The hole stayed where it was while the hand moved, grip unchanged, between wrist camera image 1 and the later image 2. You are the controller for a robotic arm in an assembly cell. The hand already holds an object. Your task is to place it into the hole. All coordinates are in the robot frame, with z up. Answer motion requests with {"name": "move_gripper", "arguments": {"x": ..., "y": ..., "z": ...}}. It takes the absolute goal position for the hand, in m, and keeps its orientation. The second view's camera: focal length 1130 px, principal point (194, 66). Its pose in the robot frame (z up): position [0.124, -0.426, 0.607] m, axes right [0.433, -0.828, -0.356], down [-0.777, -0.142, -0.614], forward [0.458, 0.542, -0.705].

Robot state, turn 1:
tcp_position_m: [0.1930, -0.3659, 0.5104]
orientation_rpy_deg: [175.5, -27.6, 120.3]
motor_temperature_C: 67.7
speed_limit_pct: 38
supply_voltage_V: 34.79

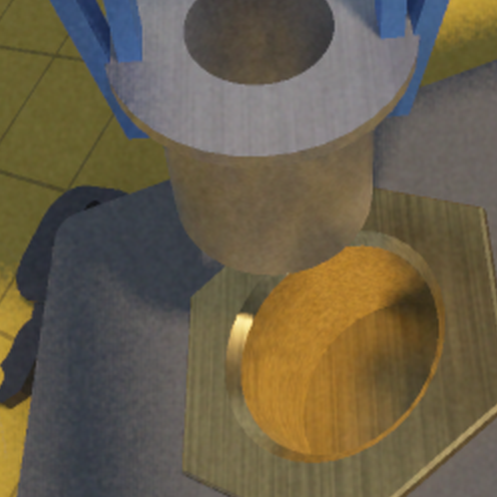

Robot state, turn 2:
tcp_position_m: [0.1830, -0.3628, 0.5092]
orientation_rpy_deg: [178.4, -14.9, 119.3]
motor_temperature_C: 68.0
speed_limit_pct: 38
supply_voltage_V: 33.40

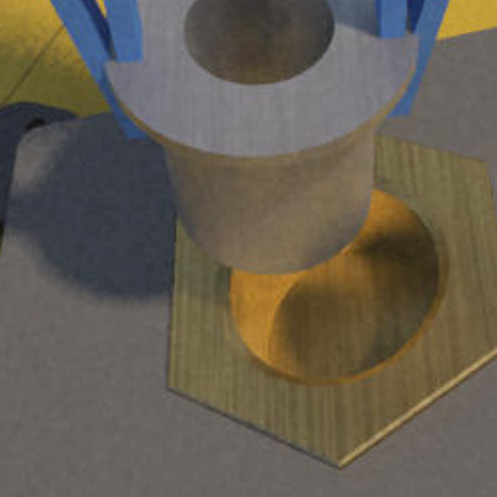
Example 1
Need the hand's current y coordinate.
-0.3628 m
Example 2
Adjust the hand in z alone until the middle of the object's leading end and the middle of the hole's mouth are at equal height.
{"name": "move_gripper", "arguments": {"x": 0.1830, "y": -0.3628, "z": 0.4985}}
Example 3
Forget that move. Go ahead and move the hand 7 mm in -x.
{"name": "move_gripper", "arguments": {"x": 0.1760, "y": -0.3628, "z": 0.5092}}
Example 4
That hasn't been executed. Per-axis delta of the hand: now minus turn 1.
[-0.0100, 0.0031, -0.0012]
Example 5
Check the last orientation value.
[178.4, -14.9, 119.3]
